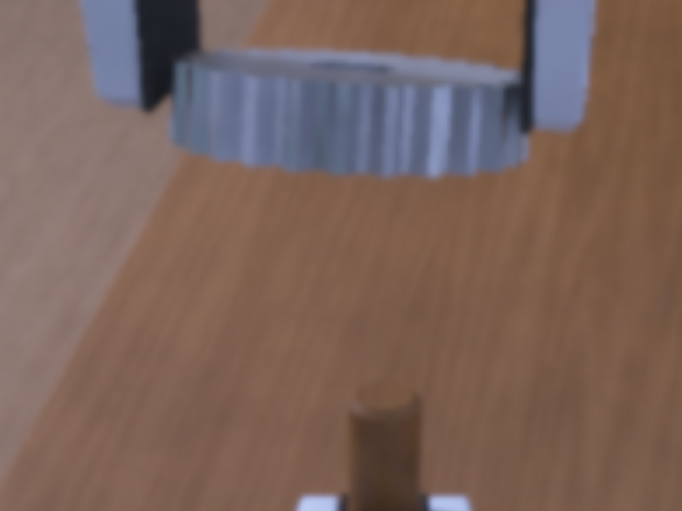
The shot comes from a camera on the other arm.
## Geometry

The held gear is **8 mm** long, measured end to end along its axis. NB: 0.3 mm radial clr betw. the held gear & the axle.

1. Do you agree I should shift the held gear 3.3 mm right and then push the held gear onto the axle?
Not yet. Swing the held gear's tail end 3 degrees left and 11 degrees to the near side, pivoting on its leading end. Then make that move, and guide it straight on.
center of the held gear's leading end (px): (349, 146)
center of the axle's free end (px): (384, 394)
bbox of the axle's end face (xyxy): [356, 380, 413, 409]
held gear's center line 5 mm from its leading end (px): (352, 93)
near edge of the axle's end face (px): (385, 409)
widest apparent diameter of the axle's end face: 57 px
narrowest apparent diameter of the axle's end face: 29 px
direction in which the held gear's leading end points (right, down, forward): [-0.06, 0.98, 0.18]
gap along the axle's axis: 26.8 mm
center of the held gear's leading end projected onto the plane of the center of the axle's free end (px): (351, 395)
